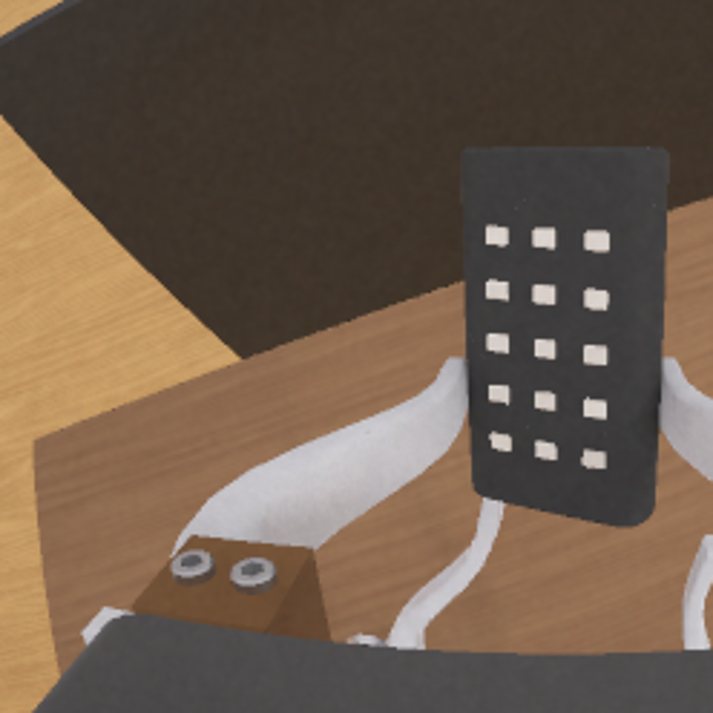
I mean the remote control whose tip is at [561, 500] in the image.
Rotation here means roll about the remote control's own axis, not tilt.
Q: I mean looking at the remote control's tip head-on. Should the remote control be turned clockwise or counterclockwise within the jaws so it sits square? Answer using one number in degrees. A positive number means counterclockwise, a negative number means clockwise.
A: -24
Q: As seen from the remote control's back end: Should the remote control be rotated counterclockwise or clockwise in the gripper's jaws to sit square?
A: Counterclockwise
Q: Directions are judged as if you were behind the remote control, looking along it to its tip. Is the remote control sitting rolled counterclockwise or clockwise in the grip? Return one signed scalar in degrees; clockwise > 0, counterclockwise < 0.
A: 24
